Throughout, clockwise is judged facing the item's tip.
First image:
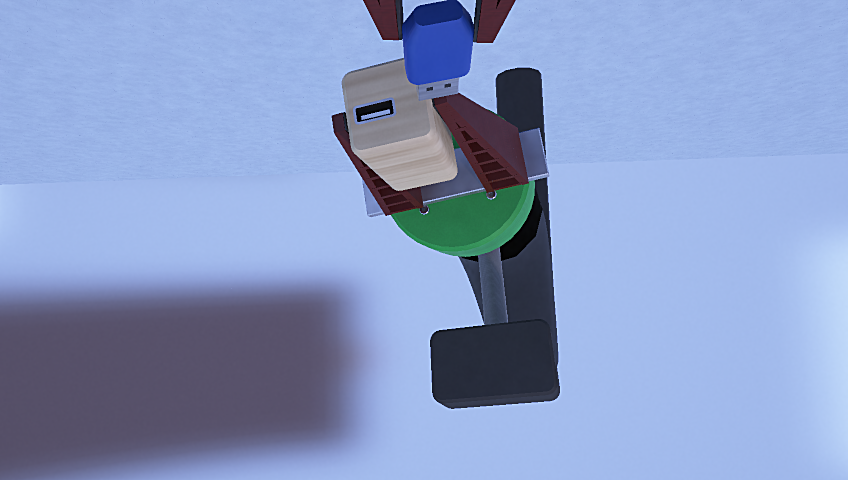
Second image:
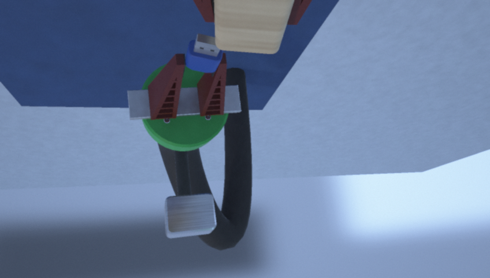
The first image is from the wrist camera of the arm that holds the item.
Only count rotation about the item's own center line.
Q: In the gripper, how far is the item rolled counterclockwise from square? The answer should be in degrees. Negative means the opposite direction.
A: -14
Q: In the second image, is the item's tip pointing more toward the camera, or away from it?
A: Toward
